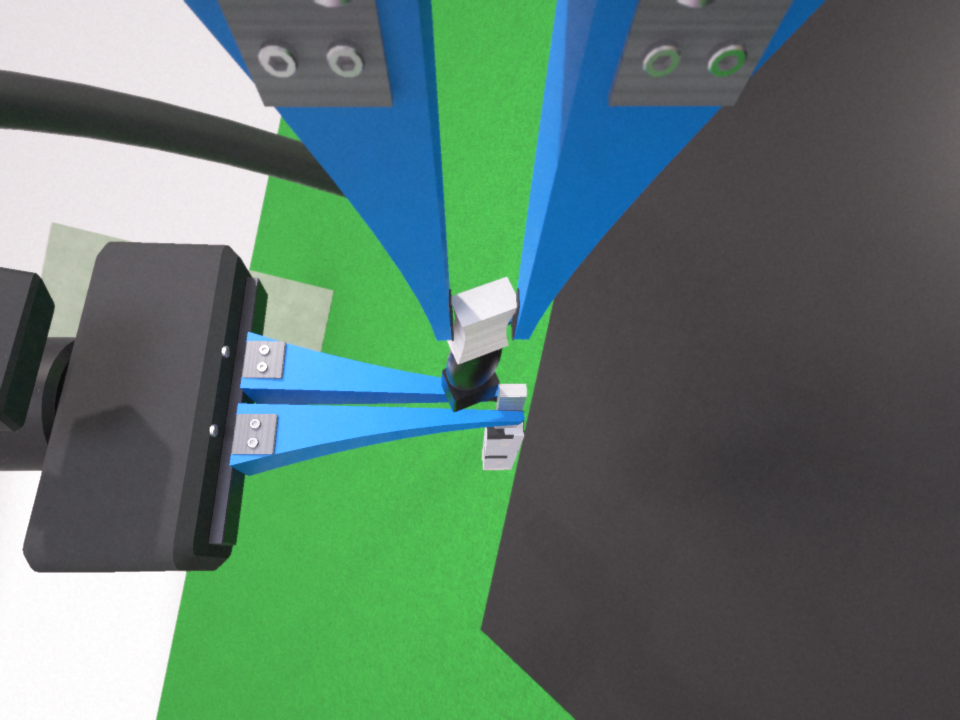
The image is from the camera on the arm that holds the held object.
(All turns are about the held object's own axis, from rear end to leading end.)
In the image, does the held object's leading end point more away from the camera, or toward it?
Away
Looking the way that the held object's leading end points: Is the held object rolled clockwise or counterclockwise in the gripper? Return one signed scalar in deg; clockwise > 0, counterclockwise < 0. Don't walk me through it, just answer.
-22.6
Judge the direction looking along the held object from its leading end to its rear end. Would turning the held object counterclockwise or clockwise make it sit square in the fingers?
Counterclockwise
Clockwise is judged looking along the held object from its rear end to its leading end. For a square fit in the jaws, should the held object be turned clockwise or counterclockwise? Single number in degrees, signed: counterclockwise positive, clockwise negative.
-22.6
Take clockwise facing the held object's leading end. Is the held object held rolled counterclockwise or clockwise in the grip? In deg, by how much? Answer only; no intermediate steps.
22.6 deg clockwise
